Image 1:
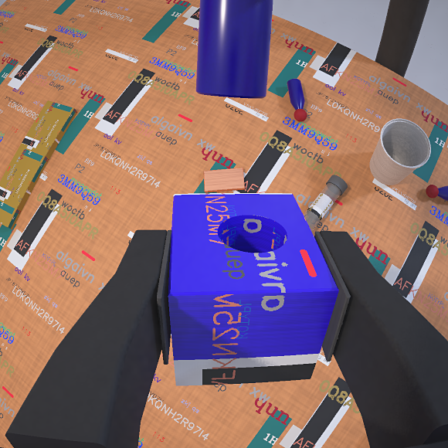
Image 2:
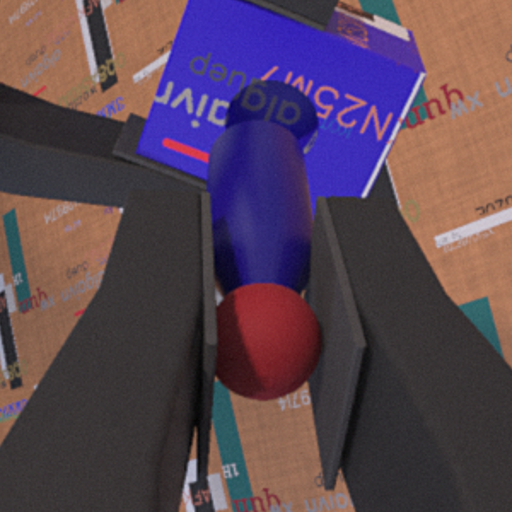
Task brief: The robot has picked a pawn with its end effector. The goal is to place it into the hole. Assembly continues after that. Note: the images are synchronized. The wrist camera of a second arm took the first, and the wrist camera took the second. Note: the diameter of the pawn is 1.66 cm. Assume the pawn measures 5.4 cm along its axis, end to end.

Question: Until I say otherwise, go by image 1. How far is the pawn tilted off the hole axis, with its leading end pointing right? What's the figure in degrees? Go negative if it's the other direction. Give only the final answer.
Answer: -2
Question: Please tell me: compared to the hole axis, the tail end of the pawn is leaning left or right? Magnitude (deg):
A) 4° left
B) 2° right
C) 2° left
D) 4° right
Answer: B
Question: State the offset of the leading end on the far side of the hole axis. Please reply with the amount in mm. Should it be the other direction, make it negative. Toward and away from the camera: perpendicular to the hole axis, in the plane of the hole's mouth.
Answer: -4.0
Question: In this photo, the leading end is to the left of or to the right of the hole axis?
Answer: left
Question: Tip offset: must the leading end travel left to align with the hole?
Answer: no
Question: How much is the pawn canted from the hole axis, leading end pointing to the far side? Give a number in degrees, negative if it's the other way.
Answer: -8
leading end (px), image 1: x=230, y=94
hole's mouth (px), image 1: x=252, y=232
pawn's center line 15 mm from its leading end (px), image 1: x=234, y=33
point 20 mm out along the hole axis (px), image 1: x=257, y=169
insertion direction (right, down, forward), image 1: [0.00, 0.78, 0.63]
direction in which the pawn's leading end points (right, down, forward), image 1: [-0.05, 0.86, 0.52]
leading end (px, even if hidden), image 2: x=256, y=162
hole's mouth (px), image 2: x=271, y=124
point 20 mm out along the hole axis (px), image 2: x=264, y=160
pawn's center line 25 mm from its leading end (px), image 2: x=259, y=244
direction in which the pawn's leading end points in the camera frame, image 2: [0.06, -0.60, 0.80]
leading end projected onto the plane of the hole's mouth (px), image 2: x=272, y=87
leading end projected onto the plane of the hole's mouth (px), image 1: x=225, y=238
